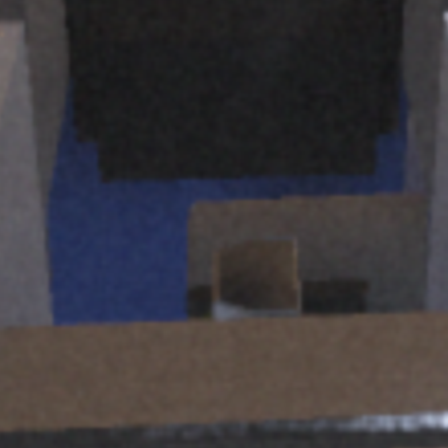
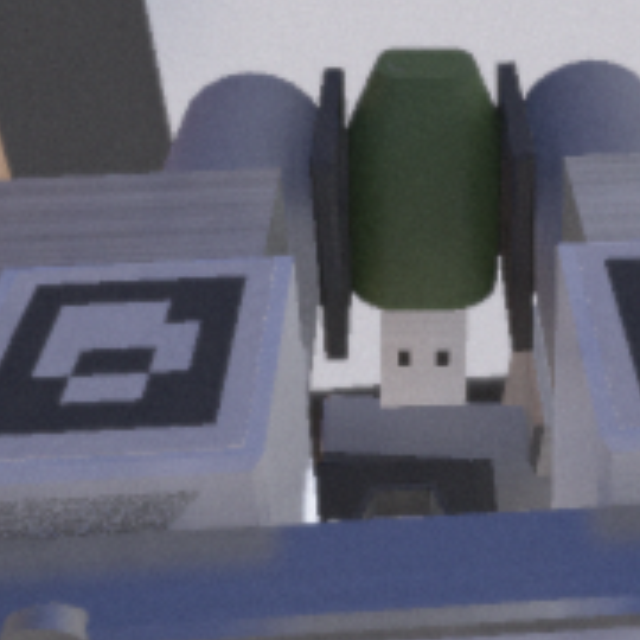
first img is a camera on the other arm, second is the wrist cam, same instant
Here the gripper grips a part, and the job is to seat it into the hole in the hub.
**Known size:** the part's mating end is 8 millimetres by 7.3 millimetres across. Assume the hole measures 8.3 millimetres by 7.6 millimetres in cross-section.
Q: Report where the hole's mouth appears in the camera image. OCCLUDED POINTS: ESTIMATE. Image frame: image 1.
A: (239, 99)
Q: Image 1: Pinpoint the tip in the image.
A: (256, 274)
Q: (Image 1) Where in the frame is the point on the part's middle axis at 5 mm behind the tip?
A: (254, 312)
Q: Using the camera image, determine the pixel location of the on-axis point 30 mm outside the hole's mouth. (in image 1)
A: (242, 332)
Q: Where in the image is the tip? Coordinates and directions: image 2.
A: (421, 383)
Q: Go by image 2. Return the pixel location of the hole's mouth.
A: (402, 518)
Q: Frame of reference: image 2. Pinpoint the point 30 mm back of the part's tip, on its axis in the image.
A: (425, 103)
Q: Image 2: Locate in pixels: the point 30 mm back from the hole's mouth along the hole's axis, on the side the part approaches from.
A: (395, 279)
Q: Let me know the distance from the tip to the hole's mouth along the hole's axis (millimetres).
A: 18.8 mm
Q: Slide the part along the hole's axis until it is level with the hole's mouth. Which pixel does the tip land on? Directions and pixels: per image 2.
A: (425, 527)
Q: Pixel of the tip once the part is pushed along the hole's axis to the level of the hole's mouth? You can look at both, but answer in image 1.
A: (255, 120)
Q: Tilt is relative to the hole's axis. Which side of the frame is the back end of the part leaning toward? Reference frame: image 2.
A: Right
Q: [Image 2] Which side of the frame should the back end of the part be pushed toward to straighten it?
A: Left
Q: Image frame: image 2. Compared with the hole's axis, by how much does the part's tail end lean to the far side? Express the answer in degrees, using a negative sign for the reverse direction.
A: +2
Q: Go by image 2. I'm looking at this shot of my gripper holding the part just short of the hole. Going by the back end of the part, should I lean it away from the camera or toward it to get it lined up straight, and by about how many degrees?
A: Toward the camera, 2°
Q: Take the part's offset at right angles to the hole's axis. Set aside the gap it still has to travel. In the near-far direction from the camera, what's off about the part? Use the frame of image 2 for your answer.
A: It's too near the camera.
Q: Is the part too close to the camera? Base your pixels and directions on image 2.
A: Yes.
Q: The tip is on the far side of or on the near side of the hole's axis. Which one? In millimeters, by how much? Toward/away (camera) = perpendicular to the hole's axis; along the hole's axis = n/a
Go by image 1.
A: near side, 2.3 mm
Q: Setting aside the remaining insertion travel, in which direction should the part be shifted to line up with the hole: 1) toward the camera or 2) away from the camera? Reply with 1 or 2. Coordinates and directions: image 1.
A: 2
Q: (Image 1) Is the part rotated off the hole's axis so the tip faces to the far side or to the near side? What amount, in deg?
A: far side, 2°
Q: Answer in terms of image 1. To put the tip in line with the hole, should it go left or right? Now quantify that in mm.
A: left, 1.3 mm
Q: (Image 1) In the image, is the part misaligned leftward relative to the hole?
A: No
